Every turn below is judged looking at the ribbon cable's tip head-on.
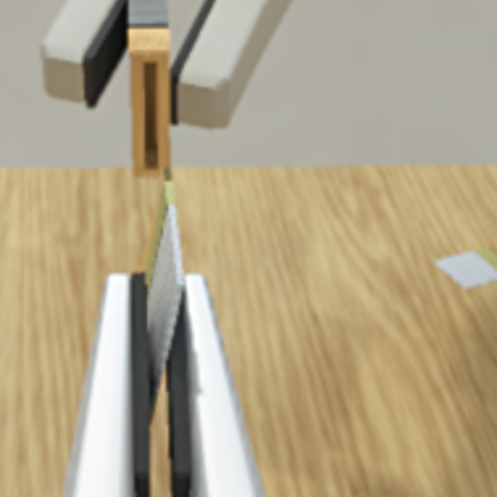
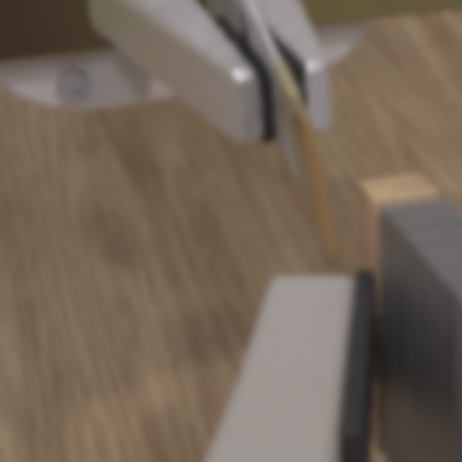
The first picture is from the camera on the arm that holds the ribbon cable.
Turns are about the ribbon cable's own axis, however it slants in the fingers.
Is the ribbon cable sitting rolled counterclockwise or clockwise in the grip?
Counterclockwise
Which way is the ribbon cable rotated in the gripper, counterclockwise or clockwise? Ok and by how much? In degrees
Counterclockwise, 10°
